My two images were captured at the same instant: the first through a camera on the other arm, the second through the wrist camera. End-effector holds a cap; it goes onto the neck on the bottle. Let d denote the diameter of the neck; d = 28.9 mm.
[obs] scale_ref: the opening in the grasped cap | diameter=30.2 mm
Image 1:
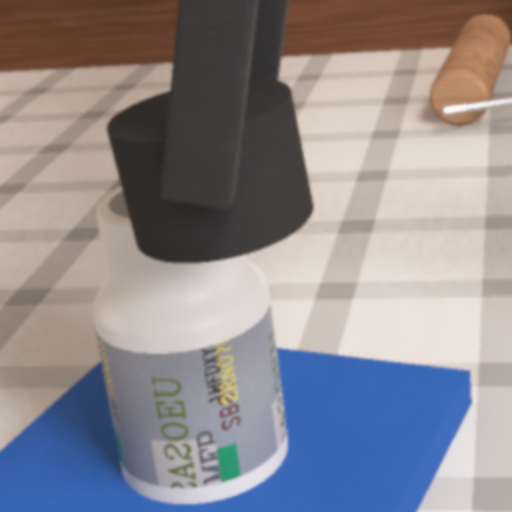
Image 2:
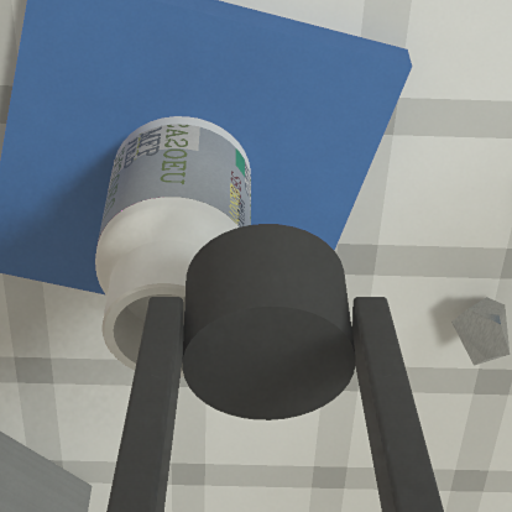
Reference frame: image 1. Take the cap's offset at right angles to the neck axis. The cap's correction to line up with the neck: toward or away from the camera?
Away
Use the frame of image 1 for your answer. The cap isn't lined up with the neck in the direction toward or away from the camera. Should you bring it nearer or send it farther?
Farther
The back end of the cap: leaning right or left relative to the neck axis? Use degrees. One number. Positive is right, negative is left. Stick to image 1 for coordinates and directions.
-5
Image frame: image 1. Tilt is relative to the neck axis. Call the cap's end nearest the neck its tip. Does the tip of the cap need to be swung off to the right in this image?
No.
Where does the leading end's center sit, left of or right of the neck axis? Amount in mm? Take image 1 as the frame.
11 mm right
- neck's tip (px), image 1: (165, 196)
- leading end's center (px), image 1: (225, 223)
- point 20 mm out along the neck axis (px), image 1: (151, 104)
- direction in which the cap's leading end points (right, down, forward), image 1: [0.17, 0.92, 0.36]
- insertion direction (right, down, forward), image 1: [0.09, 0.93, 0.35]
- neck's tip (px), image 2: (166, 334)
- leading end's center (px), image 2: (265, 281)
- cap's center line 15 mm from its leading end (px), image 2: (267, 335)
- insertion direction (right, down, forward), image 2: [0.00, -0.57, 0.82]
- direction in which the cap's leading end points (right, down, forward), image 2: [-0.02, -0.64, 0.77]
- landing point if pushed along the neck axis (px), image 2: (265, 274)
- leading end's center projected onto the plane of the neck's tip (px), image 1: (227, 235)
